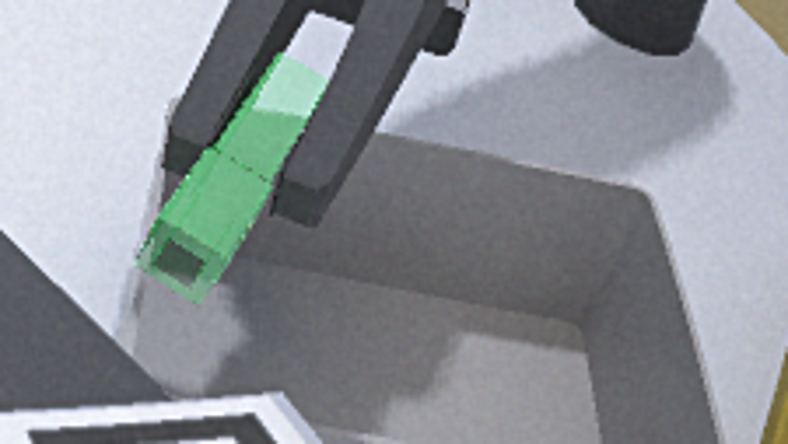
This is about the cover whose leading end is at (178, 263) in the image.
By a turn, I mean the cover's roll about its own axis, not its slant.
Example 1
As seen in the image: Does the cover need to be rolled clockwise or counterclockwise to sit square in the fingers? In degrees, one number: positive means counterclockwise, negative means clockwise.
11
